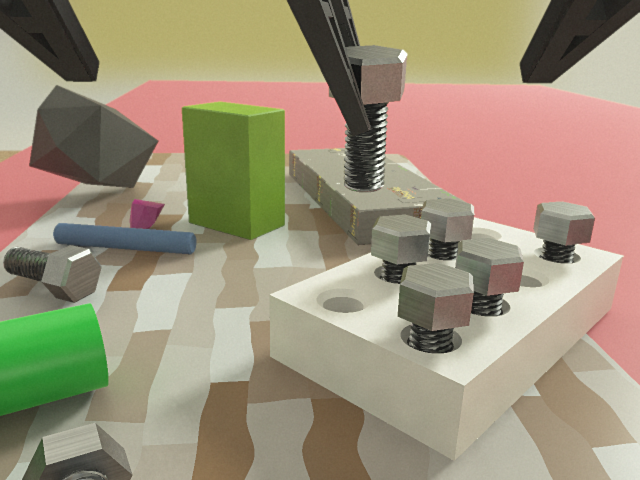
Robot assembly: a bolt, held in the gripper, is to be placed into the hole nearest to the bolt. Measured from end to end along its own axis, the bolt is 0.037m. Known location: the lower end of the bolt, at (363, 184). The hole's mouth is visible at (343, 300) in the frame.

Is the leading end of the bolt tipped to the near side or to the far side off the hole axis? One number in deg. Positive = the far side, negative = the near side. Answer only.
8
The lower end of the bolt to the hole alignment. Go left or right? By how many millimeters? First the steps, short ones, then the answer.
Leading end at (363, 184), hole at (343, 300)
Gap along the axis ≈ 37.2 mm
Pushed straight in, it lands at (357, 300)
Its miss has a component of 14.4 px right
Scale that way ≈ 3.2 px/mm
Offset = 14.4 / 3.2 = 4.5 mm
Answer: left, 4.5 mm
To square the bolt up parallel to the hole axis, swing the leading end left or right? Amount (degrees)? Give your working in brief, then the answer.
Leading end at (363, 184)
30 mm back along its center line: (367, 79)
If it were straight, that would be at (369, 76)
The difference has a component of 1.7 px left
At about 3.76 px/mm, that's 1.7 / 3.76 = 0.5 mm
Its tail end leans asin(0.5 / 30) = 1° that way, so its leading end points right
Answer: left, 1°
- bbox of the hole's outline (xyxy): [323, 291, 363, 309]
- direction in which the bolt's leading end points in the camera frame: [0.00, 0.87, 0.50]
